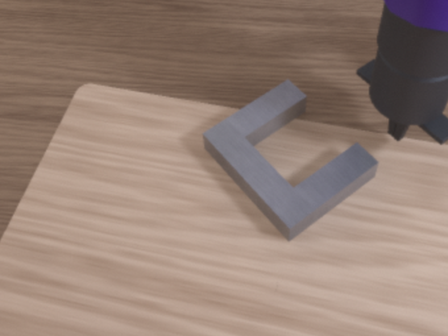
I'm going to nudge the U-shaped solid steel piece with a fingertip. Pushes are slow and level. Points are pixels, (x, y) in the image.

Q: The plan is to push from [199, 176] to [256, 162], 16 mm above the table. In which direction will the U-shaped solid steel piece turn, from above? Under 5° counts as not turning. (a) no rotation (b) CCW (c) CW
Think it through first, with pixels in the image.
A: In the image, it goes mostly right.
The center of mass is at [280, 160].
The push's line passes through the center of mass.
Pushing right, through the center of mass, slides it with almost no turn.
Answer: a
